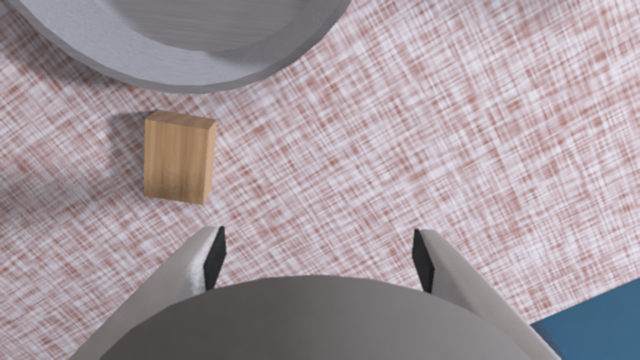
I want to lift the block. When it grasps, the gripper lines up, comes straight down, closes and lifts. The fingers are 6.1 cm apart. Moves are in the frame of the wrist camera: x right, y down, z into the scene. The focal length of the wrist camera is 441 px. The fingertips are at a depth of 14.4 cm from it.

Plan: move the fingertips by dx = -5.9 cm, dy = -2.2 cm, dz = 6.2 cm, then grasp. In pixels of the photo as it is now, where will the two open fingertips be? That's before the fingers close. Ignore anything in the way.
[127, 173] and [257, 175]

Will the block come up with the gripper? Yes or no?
No

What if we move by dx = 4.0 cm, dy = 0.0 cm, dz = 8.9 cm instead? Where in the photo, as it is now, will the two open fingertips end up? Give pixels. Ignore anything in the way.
[337, 216] and [453, 218]

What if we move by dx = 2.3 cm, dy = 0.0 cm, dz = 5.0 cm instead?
[303, 224] and [441, 226]

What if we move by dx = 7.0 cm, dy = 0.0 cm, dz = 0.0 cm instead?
[438, 239] and [625, 242]

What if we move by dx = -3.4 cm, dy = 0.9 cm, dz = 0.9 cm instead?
[133, 261] and [309, 264]

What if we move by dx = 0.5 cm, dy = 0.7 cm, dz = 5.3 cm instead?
[262, 238] and [399, 240]

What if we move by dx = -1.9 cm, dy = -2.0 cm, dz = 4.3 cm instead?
[203, 178] and [346, 180]

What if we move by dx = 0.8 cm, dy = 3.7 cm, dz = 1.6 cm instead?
[257, 333] and [424, 336]
